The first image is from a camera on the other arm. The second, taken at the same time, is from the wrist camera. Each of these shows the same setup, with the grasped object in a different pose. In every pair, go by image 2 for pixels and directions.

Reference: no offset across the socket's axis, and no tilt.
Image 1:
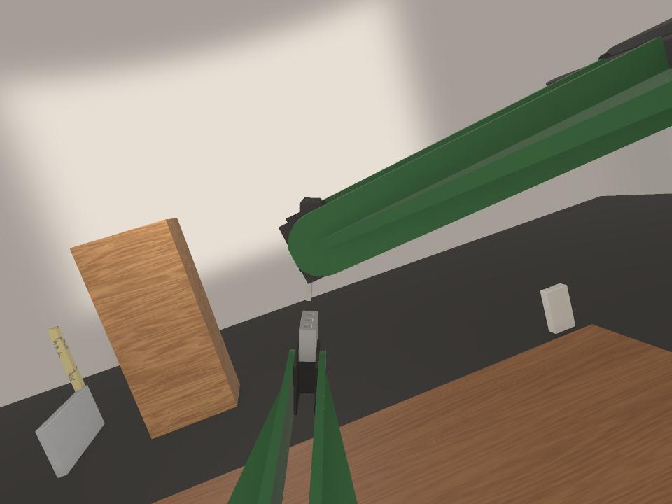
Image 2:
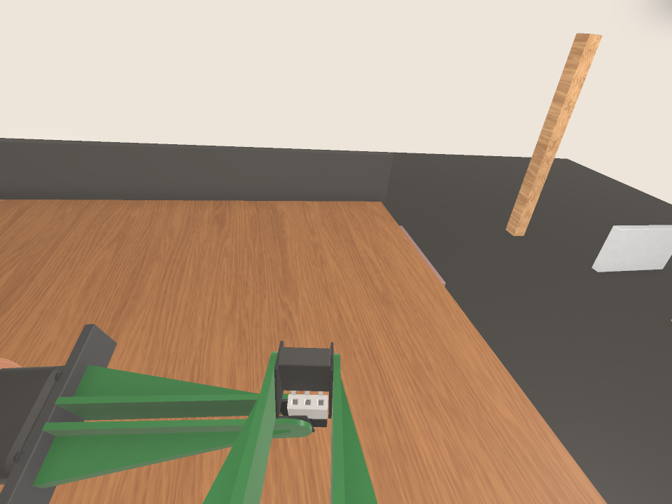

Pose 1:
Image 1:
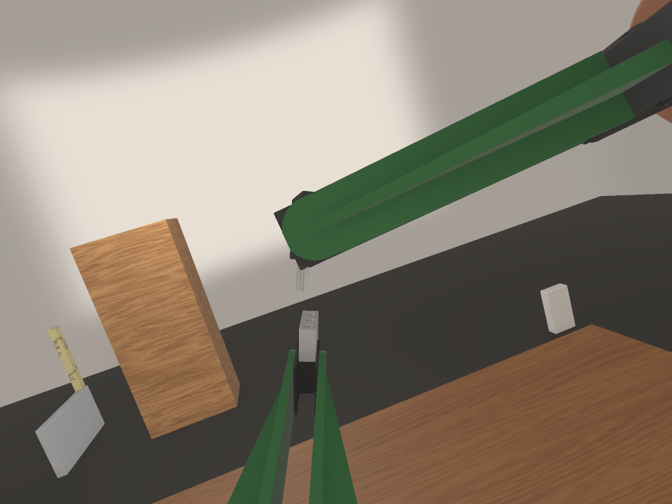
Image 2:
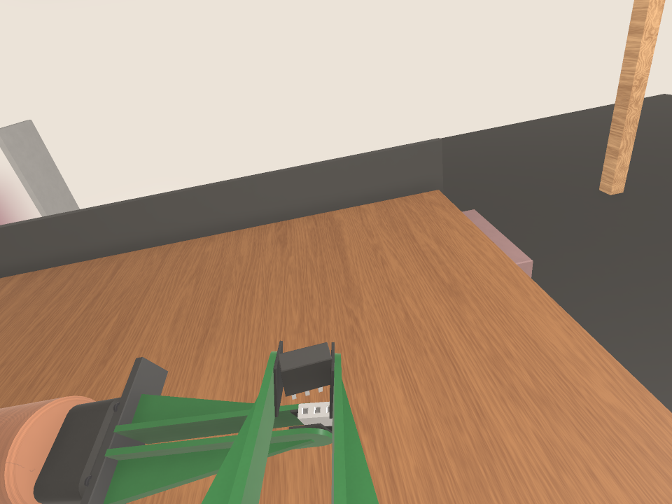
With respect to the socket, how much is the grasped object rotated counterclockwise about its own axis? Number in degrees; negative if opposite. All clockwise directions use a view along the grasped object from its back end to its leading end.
17.0
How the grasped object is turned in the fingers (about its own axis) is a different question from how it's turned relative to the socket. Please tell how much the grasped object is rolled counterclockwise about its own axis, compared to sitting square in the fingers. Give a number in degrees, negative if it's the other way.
17.0
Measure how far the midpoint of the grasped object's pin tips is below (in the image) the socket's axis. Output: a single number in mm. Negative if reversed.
-2.5
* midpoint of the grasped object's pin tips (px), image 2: (307, 393)
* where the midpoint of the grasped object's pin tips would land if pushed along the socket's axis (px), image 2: (315, 403)
